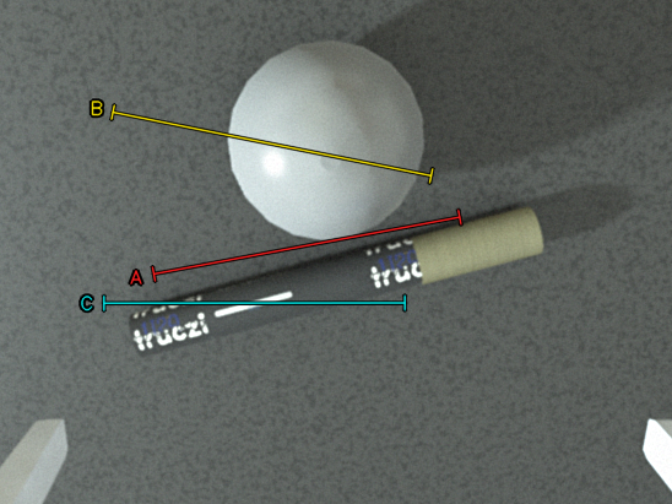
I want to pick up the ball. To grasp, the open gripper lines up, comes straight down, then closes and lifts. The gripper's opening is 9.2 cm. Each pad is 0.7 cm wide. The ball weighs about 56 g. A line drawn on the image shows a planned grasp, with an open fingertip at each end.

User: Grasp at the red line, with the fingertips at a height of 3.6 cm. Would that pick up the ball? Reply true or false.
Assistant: false
